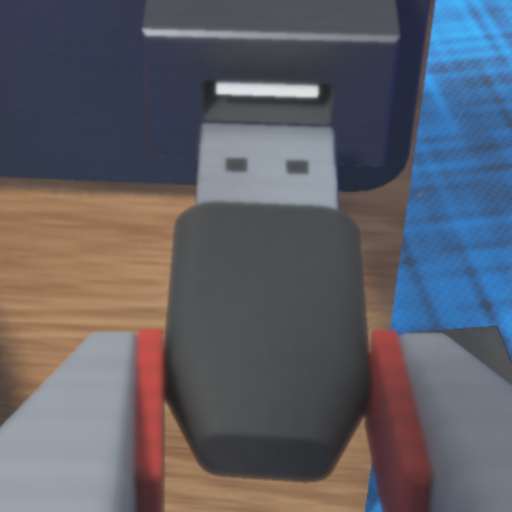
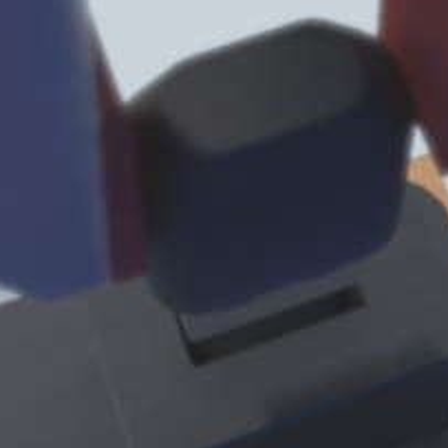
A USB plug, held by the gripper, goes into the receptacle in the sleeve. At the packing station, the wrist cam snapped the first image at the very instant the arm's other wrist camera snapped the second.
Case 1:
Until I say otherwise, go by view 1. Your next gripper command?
It's lined up and straight, so push it straight in.
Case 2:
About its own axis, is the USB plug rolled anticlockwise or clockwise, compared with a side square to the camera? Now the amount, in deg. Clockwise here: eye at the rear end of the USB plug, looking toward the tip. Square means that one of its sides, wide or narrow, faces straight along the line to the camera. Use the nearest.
clockwise, 2°
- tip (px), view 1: (266, 142)
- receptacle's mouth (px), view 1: (266, 102)
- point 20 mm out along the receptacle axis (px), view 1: (264, 255)
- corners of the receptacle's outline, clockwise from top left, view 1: (201, 80), (334, 84), (330, 124), (201, 119)
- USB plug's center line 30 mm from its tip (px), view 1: (265, 413)
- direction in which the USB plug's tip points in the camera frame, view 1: [0.12, -0.61, 0.79]
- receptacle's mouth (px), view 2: (270, 302)
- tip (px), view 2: (269, 279)
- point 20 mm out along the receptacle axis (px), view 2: (264, 210)
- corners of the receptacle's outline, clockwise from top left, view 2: (168, 300), (345, 237), (371, 303), (193, 369)
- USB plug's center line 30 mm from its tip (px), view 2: (262, 112)
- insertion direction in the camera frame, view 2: [-0.05, 0.42, 0.91]
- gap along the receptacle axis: 5.8 mm
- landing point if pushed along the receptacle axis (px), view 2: (270, 302)
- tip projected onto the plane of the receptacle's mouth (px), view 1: (266, 102)
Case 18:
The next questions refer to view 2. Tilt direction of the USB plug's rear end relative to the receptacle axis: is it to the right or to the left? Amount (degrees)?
0°
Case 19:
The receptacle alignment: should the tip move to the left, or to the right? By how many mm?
0.0 mm
